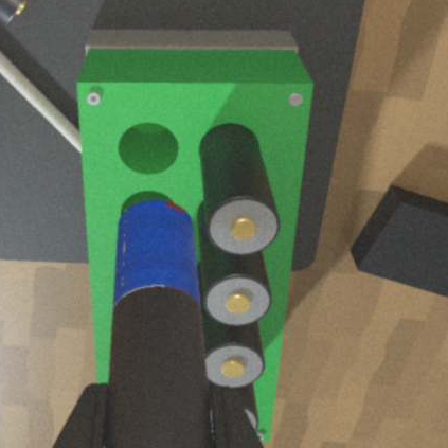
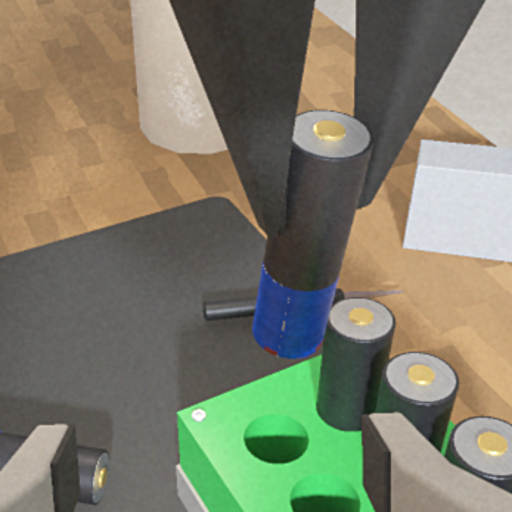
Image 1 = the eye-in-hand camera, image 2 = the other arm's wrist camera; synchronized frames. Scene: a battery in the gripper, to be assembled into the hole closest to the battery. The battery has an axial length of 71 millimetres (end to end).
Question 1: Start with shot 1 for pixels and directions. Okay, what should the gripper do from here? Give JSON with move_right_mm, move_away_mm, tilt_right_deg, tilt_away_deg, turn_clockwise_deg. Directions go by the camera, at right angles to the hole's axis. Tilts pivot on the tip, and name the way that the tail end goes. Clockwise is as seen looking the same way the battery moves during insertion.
{"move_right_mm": -3.2, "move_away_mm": 2.6, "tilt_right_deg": -2, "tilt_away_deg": -6, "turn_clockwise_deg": 0}
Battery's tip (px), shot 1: (155, 226)
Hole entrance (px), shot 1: (148, 149)
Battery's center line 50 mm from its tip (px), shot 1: (158, 413)
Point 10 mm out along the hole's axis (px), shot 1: (147, 165)
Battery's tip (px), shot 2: (287, 332)
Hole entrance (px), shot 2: (276, 438)
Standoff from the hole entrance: 44.1 mm
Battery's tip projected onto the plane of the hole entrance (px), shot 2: (280, 429)
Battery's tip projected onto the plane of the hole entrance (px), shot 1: (157, 143)
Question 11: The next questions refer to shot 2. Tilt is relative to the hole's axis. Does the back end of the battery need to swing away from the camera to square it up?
Yes
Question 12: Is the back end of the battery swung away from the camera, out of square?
No
